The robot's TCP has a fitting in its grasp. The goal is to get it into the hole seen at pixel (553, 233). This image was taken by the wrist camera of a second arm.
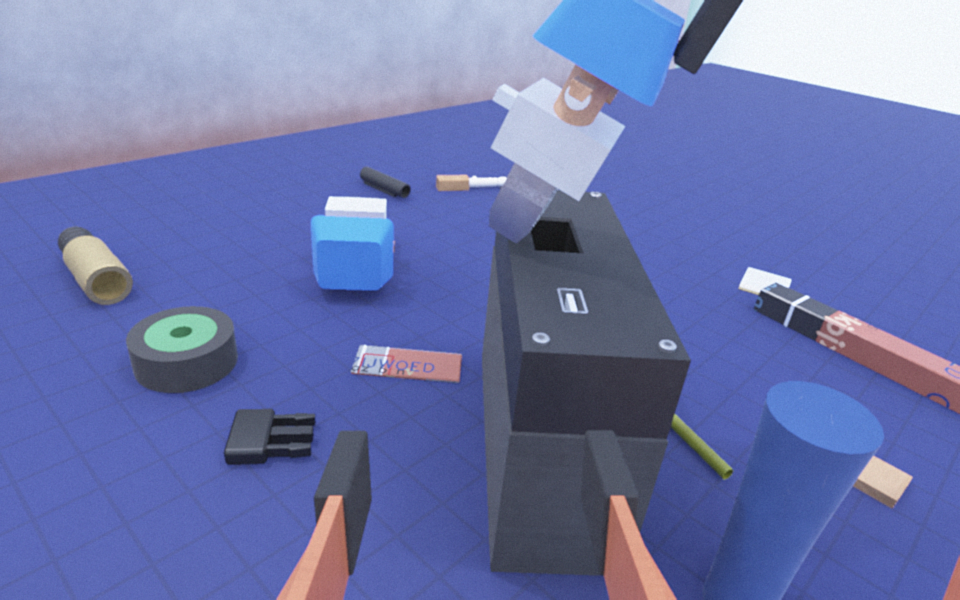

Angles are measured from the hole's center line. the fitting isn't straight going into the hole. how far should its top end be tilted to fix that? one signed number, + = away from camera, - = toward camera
+3°
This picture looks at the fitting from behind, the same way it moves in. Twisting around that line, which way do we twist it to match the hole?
Counterclockwise.
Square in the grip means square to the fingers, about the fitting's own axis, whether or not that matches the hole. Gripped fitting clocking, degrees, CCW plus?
-5°
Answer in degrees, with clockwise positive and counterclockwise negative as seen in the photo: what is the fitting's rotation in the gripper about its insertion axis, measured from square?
+5°
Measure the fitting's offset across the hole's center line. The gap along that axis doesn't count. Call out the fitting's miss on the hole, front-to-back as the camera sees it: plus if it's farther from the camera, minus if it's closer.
-7.9 mm
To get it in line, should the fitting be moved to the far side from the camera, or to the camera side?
To the far side from the camera, 7.9 mm.
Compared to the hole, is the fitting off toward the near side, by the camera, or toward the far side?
Toward the near side, 7.9 mm.
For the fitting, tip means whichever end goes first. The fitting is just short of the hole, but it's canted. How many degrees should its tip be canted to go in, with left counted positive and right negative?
-21°
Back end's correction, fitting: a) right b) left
b
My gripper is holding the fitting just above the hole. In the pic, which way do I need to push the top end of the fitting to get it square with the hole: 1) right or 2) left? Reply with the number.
2
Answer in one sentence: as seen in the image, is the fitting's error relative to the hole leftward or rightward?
Its error is leftward.
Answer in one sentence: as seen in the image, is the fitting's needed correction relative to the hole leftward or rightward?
Its needed correction is rightward.
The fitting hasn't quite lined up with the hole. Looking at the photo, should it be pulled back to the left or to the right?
It should be pulled back to the right.
